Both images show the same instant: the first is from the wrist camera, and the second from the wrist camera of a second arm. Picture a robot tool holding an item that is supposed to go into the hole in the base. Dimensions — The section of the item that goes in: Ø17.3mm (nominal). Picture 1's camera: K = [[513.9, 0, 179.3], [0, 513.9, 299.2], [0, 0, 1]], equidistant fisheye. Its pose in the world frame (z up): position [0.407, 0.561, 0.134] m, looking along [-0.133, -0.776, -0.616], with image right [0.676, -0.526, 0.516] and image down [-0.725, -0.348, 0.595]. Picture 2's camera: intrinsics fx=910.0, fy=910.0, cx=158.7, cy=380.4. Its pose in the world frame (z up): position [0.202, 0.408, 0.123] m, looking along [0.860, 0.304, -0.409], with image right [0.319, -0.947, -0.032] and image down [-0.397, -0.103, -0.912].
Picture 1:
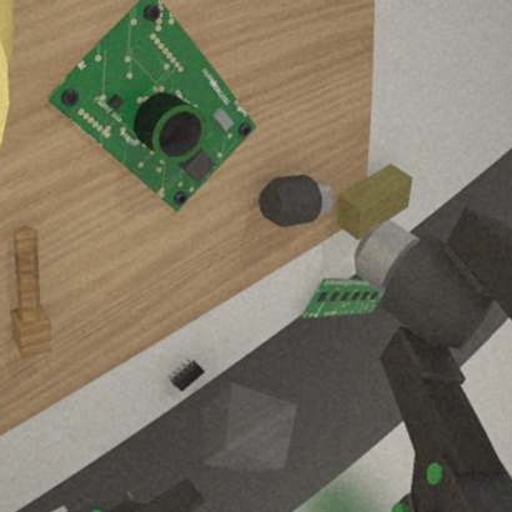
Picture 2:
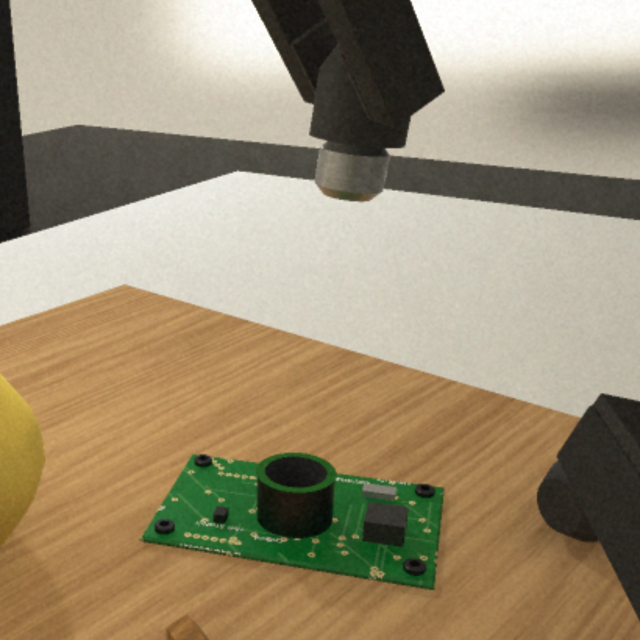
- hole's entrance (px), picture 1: [180, 134]
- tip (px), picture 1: [367, 242]
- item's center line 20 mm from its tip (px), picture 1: [426, 285]
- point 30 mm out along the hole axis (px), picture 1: [231, 170]
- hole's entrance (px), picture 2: [295, 471]
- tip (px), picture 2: [346, 196]
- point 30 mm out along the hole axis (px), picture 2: [299, 374]
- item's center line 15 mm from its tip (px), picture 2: [357, 136]
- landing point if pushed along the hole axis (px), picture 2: [332, 461]
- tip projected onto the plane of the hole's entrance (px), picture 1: [210, 131]

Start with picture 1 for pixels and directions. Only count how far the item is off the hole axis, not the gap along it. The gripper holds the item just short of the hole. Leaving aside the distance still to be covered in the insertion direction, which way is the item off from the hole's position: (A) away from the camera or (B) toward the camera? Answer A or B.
A

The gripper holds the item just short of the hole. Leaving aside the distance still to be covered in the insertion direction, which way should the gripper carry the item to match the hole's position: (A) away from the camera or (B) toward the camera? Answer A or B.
B

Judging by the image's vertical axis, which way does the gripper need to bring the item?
Down

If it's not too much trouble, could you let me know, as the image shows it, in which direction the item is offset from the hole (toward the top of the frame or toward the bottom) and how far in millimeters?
Toward the top of the frame, 7 mm

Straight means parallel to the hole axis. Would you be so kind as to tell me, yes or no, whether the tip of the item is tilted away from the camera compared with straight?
No

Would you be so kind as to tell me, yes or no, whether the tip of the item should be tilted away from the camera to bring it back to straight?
Yes

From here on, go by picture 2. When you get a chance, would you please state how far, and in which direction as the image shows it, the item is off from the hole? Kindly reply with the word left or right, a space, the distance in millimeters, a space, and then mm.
right 10 mm

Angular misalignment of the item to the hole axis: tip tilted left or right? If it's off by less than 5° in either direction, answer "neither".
left

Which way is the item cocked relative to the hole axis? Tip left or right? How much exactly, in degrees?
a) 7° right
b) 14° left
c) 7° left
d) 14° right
c
